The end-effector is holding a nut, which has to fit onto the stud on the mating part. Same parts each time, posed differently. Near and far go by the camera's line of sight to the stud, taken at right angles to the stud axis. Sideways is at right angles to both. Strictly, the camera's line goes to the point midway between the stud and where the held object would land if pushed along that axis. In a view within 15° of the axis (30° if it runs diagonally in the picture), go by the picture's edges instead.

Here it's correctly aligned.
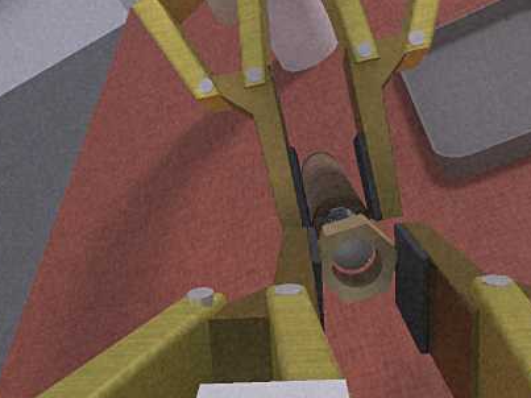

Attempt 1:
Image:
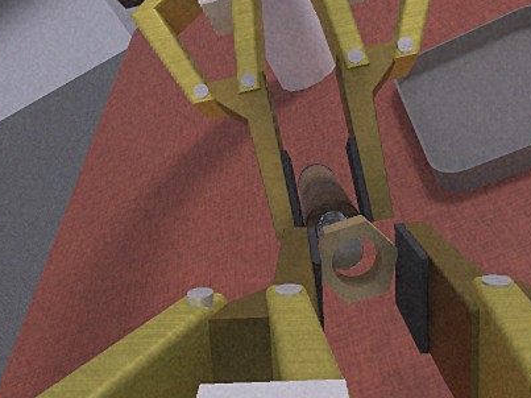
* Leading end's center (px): [352, 253]
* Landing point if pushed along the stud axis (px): [351, 250]
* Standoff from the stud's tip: 2.5 mm

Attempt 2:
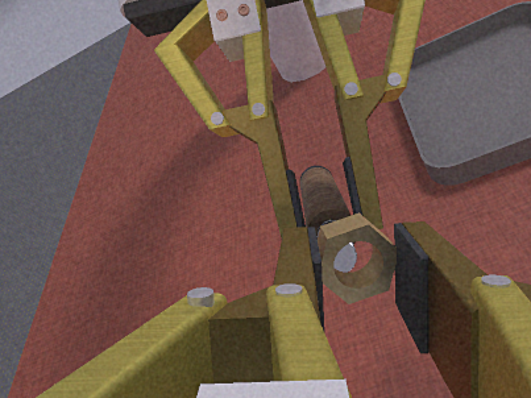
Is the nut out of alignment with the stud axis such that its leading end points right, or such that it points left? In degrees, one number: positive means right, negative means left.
-5
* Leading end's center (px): [349, 250]
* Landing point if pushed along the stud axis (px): [339, 223]
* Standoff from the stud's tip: 28.1 mm

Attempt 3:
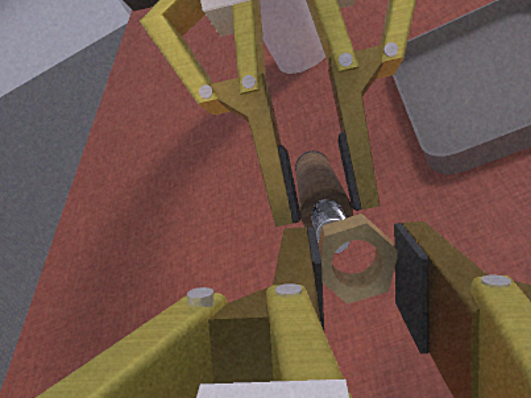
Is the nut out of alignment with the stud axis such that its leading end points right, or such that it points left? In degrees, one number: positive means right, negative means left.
0
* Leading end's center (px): [352, 251]
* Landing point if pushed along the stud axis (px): [343, 230]
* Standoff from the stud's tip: 21.0 mm

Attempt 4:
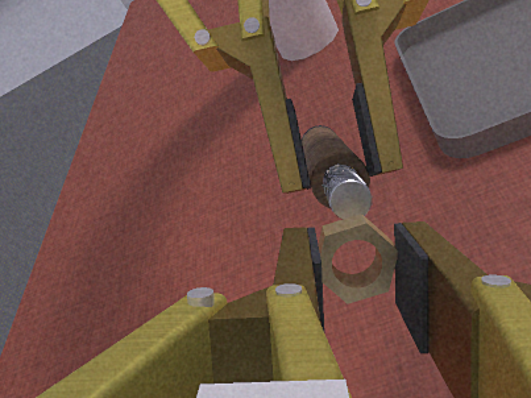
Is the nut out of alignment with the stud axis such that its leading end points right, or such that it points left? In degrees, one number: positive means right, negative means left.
0
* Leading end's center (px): [352, 251]
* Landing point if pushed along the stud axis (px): [352, 251]
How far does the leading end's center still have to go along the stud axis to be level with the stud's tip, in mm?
Unclear from nearly end-on: roughly 0 to 13 mm. A look from the side would help.

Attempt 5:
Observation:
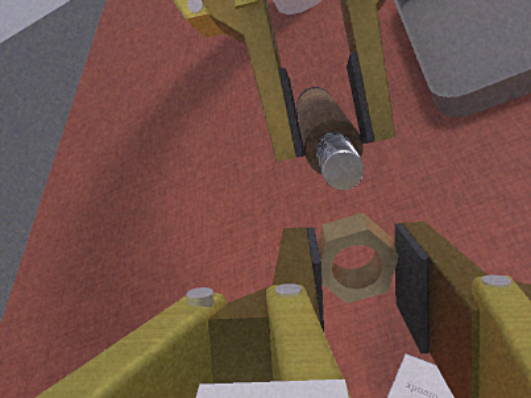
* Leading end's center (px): [352, 248]
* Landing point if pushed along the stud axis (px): [349, 239]
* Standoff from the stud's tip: 6.5 mm

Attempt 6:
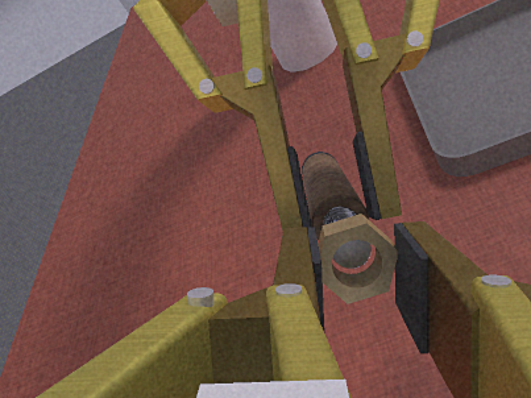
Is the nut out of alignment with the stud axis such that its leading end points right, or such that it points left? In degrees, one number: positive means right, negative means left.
0
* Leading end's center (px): [352, 251]
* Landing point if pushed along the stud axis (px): [351, 249]
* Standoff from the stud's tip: 1.9 mm

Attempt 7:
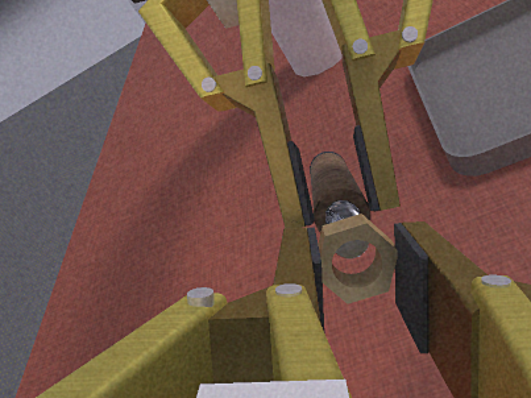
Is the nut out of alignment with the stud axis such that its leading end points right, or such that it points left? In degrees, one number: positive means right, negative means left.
-2
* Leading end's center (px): [352, 251]
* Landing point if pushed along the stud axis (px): [350, 245]
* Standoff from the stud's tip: 6.0 mm
